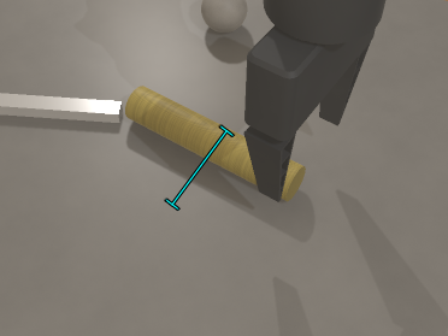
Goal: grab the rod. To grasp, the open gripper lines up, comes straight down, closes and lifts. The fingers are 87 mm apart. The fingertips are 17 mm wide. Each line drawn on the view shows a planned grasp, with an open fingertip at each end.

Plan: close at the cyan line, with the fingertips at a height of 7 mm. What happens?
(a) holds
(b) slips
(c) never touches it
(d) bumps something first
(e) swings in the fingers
a
